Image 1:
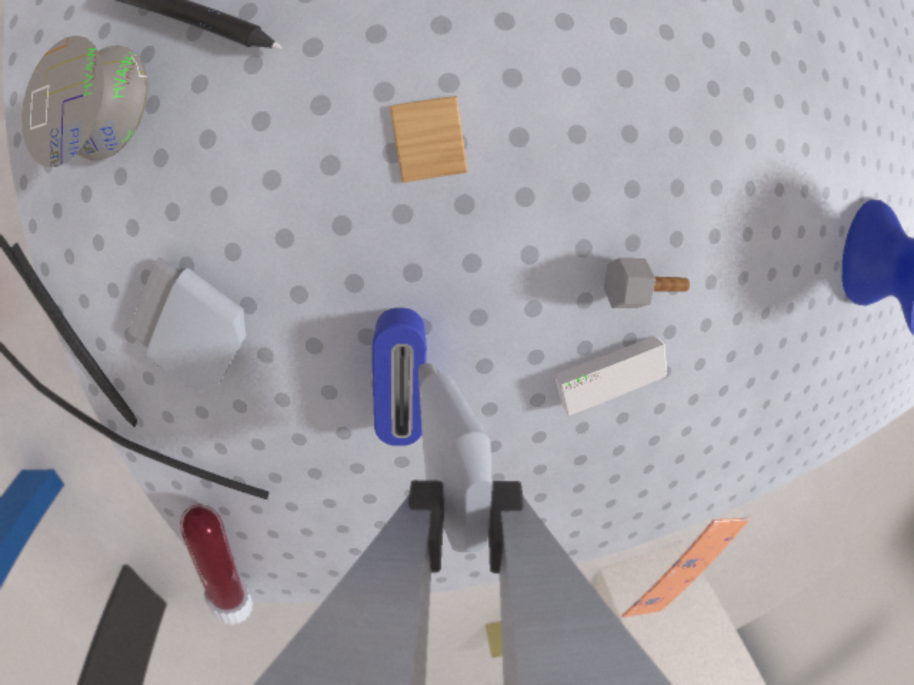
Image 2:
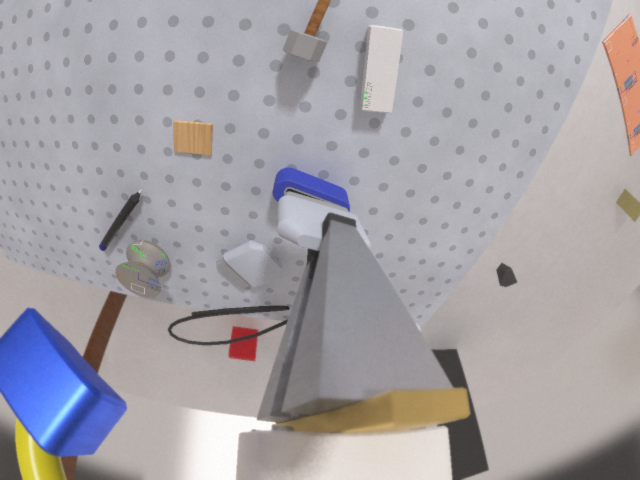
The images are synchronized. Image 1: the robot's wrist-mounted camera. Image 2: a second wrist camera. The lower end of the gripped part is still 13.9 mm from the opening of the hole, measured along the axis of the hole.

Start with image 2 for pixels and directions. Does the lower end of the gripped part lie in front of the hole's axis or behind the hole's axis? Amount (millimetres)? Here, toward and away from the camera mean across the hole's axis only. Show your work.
Image 2: leading end at [316, 203], hole at [314, 201]
Image 1: leading end at [428, 413], hole at [401, 394]
Let g be the gap along the axis, d the offset away from image 2's camera, and s the offset to the right in image 2
s ≈ 1.5 mm
In image 2 it looks 1.1 mm out along the axis: 0.56 g + 0.83 d - 0.01 s = 1.1
In image 1 it looks 7.9 mm across the axis (right is positive): -0.9 d + 0.45 s = 7.9
Solving: g = 13.9 mm, d = -8.0 mm
Answer: 8.0 mm in front
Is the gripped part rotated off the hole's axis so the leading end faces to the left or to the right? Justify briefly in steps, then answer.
Leading end at [316, 203]
20 mm back along its center line: [321, 220]
If it were straight, that would be at [317, 227]
The difference has a component of 3.7 px to the right
At about 2.14 px/mm, that's 3.7 / 2.14 = 1.7 mm
Its back end leans asin(1.7 / 20) = 5° that way, so its leading end points to the left
Answer: Left
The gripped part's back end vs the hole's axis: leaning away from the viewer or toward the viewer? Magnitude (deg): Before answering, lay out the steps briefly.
If it were straight, the gripped part would be seen about 35° from end-on
It's seen about 24° from end-on
Its back end leans 35 - 24 = 11° toward the viewer, so its leading end points away from the viewer
Answer: 11° toward
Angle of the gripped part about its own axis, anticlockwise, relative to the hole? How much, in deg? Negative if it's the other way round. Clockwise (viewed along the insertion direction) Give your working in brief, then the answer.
Across its leading end, its midline runs from [285, 194] to [346, 212]
Matched to the hole, that would run from [286, 192] to [345, 214]
So it's rolled about 4° anticlockwise
Answer: +4
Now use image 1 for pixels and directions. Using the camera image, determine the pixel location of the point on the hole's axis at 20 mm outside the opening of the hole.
[401, 431]
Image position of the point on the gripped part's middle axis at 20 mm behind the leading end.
[447, 456]
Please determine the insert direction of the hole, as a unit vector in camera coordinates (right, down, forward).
[-0.14, -0.44, 0.89]
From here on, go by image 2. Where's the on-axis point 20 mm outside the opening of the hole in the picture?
[314, 222]
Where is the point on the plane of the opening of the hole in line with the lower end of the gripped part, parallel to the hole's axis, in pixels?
[316, 189]
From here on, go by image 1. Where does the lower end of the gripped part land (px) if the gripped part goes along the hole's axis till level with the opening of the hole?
[426, 388]
